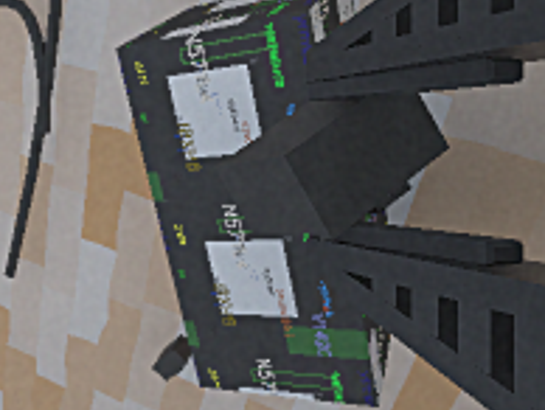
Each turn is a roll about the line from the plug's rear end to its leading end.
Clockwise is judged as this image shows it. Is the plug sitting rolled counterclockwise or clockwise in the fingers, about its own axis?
counterclockwise
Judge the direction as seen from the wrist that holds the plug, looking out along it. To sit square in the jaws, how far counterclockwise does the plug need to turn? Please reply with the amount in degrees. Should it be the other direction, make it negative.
-30.5
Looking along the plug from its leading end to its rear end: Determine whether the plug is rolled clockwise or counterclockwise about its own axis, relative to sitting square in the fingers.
clockwise
